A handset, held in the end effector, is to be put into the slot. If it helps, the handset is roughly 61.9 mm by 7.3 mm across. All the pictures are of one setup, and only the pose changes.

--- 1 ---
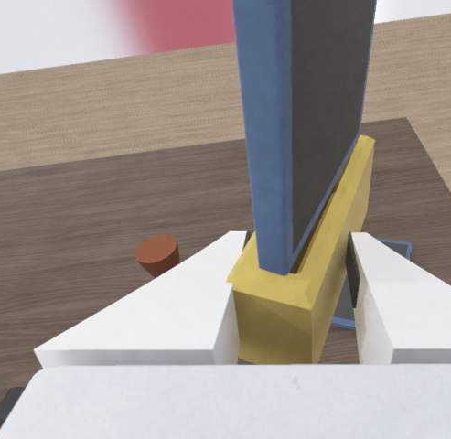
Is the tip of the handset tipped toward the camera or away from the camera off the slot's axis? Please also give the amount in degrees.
away, 2°
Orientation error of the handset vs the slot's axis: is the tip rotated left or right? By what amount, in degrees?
left, 2°
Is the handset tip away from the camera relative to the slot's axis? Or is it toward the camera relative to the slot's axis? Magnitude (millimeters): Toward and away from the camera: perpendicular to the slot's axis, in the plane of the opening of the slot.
toward, 3.1 mm

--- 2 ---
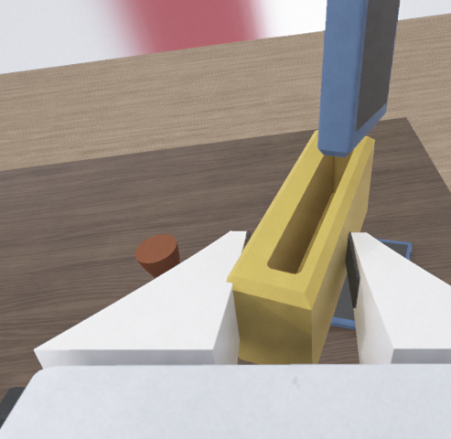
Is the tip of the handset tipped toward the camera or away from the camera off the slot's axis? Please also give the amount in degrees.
toward, 19°
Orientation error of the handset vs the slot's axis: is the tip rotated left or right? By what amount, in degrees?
left, 2°
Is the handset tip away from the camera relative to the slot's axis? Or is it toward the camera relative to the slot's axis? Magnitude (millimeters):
away, 8.3 mm

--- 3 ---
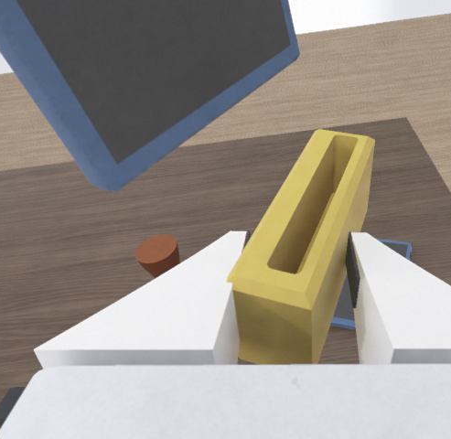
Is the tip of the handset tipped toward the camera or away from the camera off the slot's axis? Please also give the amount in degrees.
toward, 2°
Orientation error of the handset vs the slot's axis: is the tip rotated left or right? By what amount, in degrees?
right, 11°
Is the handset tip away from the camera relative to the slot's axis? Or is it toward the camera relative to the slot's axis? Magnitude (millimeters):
toward, 3.4 mm

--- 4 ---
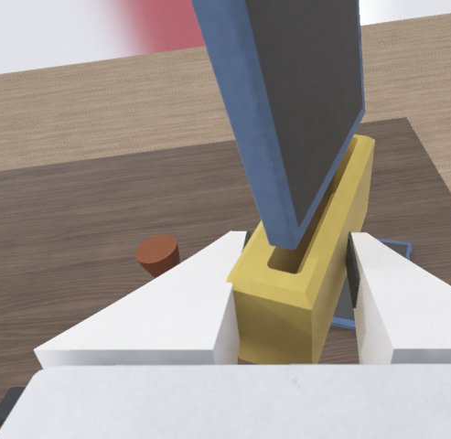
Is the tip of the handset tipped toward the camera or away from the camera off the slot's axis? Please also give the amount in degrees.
away, 3°
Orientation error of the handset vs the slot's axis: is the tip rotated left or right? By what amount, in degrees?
right, 8°
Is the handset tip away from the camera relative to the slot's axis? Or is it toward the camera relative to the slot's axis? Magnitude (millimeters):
away, 3.4 mm

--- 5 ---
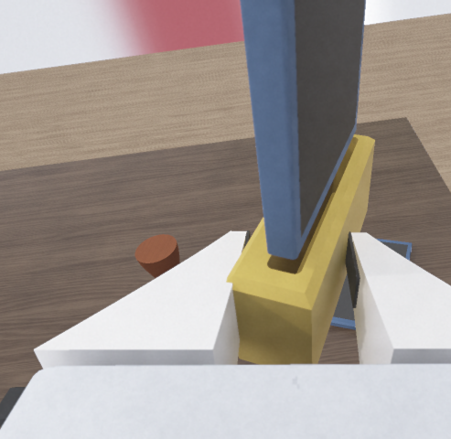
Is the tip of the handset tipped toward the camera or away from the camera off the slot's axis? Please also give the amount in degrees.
0°
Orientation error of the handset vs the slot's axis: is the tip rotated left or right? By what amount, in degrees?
0°
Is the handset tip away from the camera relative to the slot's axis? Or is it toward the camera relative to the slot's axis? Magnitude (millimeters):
away, 0.2 mm

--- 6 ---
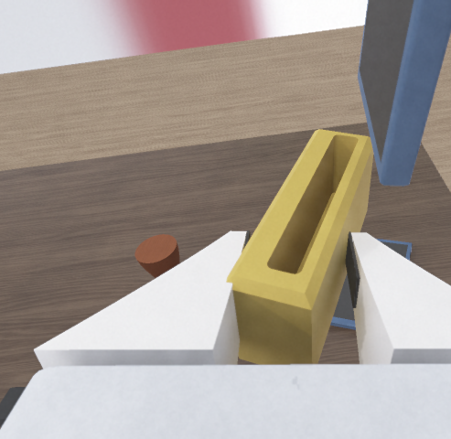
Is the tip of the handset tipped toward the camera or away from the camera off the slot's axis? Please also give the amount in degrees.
away, 1°
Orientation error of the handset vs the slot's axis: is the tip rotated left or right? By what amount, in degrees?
left, 3°
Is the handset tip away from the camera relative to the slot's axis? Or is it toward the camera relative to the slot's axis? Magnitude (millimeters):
away, 18.8 mm

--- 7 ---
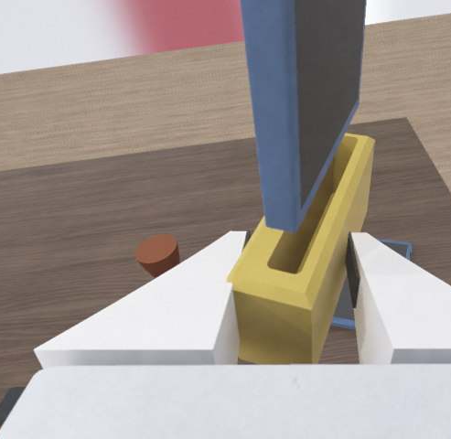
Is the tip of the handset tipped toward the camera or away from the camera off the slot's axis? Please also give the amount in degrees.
0°
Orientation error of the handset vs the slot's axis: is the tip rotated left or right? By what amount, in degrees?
0°
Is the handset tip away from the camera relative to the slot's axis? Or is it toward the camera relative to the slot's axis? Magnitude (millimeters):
0.0 mm

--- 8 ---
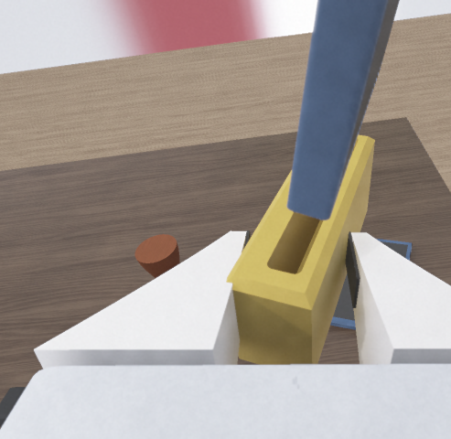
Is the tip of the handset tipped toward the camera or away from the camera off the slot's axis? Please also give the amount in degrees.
away, 3°
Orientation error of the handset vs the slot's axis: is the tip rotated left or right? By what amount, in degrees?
left, 9°
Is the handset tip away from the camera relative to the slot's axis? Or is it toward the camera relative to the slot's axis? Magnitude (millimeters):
toward, 12.9 mm
